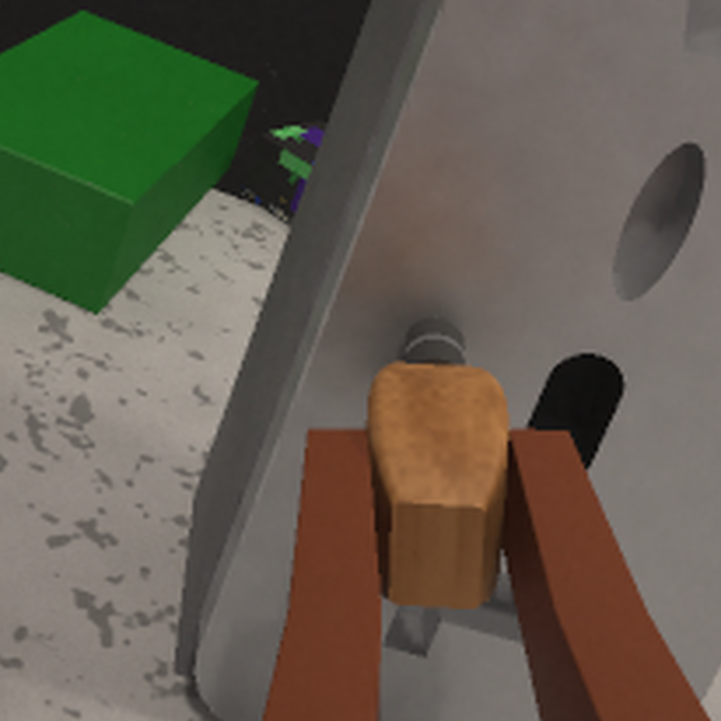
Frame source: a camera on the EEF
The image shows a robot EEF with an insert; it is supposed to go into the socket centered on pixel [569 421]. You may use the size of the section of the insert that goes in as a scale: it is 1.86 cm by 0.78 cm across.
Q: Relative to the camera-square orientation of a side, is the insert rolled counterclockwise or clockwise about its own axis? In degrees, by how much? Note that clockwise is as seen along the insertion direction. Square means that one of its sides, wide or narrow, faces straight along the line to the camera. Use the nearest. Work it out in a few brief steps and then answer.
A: Across its tip, its midline runs from [404, 375] to [461, 378]
Square to the camera, that would run from [404, 377] to [461, 377]
So it's rolled about 3° clockwise
Answer: 3° clockwise
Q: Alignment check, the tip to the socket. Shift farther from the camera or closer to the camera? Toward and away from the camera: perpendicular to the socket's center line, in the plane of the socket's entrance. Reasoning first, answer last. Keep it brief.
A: Tip at [432, 377], socket at [569, 421]
Gap along the axis ≈ 0.8 mm
Pushed straight in, it lands at [431, 373]
Its miss has a component of 77.2 px closer to the camera
Scale that way ≈ 6.54 px/mm
Offset = 77.2 / 6.54 = 11.8 mm
Answer: farther
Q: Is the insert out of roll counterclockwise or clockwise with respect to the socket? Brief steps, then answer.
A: Across its tip, its midline runs from [404, 375] to [461, 378]
Matched to the socket, that would run from [405, 368] to [459, 386]
So it's rolled about 18° counterclockwise
Answer: counterclockwise
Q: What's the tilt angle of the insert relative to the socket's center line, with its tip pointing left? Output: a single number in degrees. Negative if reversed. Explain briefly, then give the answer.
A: Tip at [432, 377]
30 mm back along its center line: [435, 529]
If it were straight, that would be at [458, 529]
The difference has a component of 21.8 px left
At about 9.09 px/mm, that's 21.8 / 9.09 = 2.4 mm
Its rear end leans asin(2.4 / 30) = 5° that way, so its tip points right
Answer: -5
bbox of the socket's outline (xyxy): [516, 353, 623, 487]
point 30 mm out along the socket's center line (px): [621, 579]
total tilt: 5°
